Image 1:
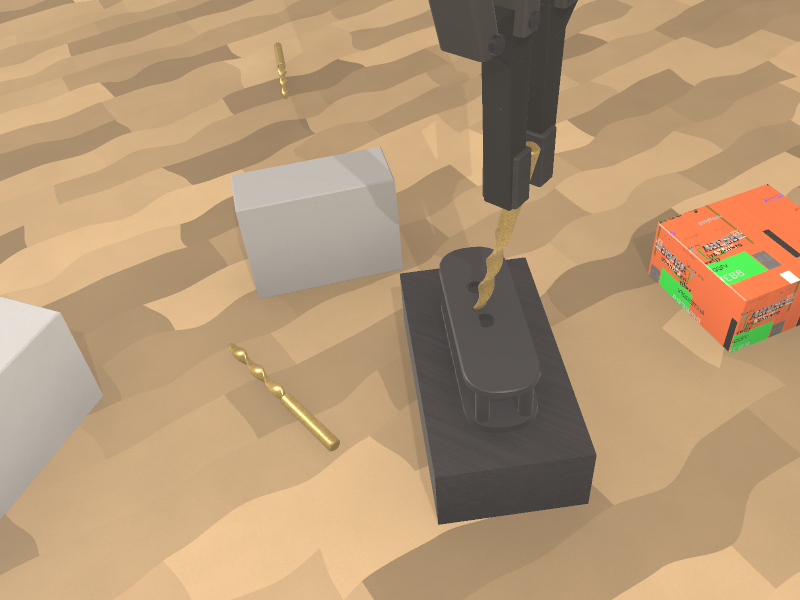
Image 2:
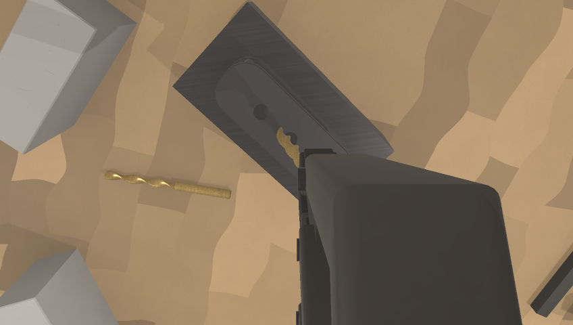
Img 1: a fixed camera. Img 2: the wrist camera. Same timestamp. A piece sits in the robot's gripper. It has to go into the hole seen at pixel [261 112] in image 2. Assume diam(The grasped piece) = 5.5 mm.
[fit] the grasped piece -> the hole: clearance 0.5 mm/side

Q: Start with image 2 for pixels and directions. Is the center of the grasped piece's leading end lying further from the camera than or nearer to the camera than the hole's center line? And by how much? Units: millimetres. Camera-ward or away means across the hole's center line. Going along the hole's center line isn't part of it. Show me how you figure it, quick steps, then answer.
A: Image 2: leading end at x=279, y=133, hole at x=261, y=112
Image 1: leading end at x=480, y=305, hole at x=475, y=286
Let g be the gap along the axis, d the offset away from image 2's camera, and s the offset to the right in image 2
s ≈ 9.4 mm
In image 2 it looks 6.8 mm out along the axis: 0.24 g + 0.96 d - 0.09 s = 6.8
In image 1 it looks -6.7 mm out along the axis: 0.74 g - 0.48 d - 0.48 s = -6.7
Solving: g = 1.9 mm, d = 7.5 mm
Final answer: further, 7.5 mm
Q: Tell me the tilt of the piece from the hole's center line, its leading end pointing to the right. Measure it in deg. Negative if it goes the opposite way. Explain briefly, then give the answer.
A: Leading end at x=279, y=133
30 mm back along its center line: x=296, y=154
If it were straight, that would be at x=277, y=155
The difference has a component of 18.3 px to the right
At about 2.62 px/mm, that's 18.3 / 2.62 = 7.0 mm
Its tail end leans asin(7.0 / 30) = 13° that way, so its leading end points to the left
Final answer: -13
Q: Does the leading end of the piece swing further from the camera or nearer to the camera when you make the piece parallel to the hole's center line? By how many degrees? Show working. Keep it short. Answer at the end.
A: Leading end at x=279, y=133
30 mm back along its center line: x=296, y=154
If it were straight, that would be at x=277, y=155
The difference has a component of 3.1 px nearer to the camera
At about 2.49 px/mm, that's 3.1 / 2.49 = 1.2 mm
Its tail end leans asin(1.2 / 30) = 2° that way, so its leading end points further from the camera
Final answer: nearer, 2°
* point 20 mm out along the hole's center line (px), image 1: x=475, y=244
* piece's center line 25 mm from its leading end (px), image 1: x=494, y=259
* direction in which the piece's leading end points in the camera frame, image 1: [-0.12, 0.61, 0.78]
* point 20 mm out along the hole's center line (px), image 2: x=258, y=124
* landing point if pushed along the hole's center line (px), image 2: x=279, y=131
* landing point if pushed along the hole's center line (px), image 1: x=480, y=309
